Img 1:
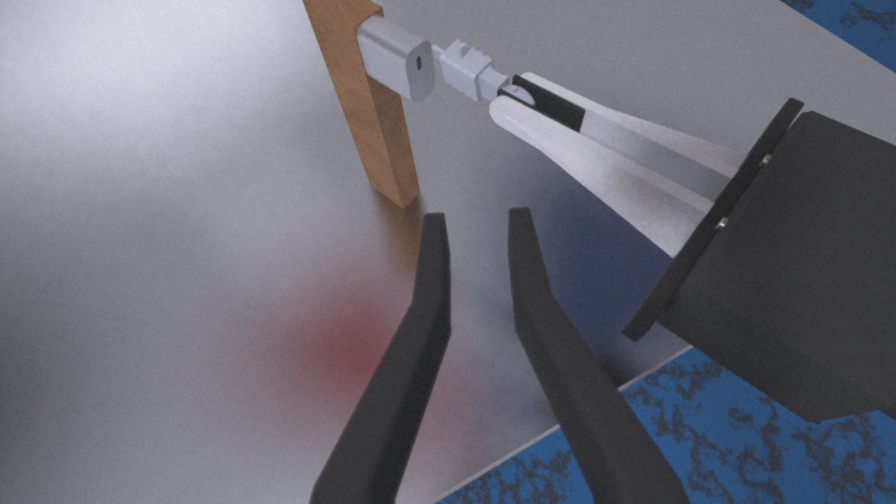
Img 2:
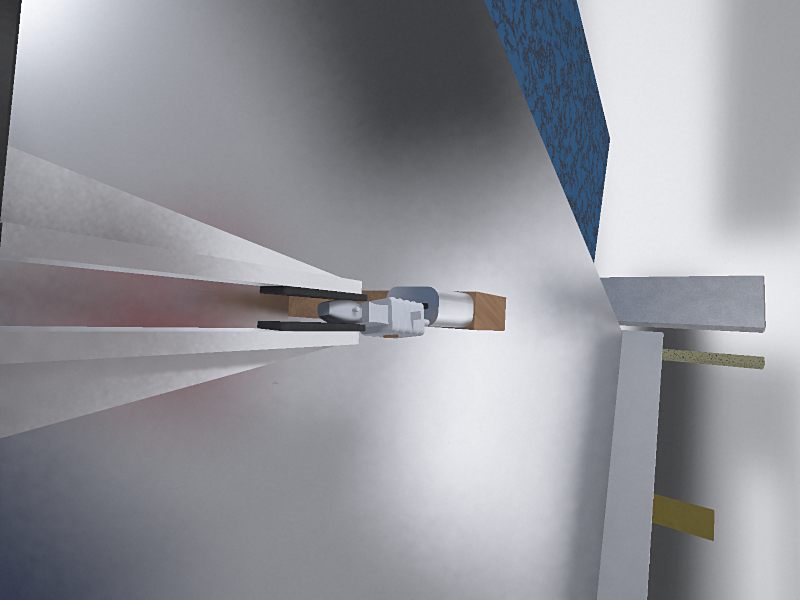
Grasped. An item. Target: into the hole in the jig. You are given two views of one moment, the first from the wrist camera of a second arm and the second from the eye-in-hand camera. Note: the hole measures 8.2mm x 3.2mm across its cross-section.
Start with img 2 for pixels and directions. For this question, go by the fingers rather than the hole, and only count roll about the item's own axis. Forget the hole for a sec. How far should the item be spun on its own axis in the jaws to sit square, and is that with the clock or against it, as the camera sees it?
9 degrees with the clock
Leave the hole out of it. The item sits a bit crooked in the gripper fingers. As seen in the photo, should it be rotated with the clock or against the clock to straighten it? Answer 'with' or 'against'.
with
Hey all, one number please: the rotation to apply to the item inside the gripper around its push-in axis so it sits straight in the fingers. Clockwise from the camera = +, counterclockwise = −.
9°
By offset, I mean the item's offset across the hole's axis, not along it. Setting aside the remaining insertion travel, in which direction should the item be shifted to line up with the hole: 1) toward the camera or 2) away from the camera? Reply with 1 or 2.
2
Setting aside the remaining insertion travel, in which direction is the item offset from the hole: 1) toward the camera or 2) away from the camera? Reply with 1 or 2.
1
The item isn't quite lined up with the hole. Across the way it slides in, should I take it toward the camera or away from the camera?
away
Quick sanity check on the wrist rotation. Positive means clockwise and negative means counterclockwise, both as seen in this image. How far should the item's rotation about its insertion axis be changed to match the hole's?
9°
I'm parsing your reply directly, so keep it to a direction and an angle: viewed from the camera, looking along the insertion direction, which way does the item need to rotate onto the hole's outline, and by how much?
clockwise 9°
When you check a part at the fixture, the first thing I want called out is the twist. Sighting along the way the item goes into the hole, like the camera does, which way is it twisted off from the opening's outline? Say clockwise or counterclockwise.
counterclockwise
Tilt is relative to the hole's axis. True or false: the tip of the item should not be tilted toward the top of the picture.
False
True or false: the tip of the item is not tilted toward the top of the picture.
True
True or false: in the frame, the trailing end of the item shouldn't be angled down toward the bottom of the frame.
False
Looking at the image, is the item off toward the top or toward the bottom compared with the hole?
It's off toward the bottom of the image.
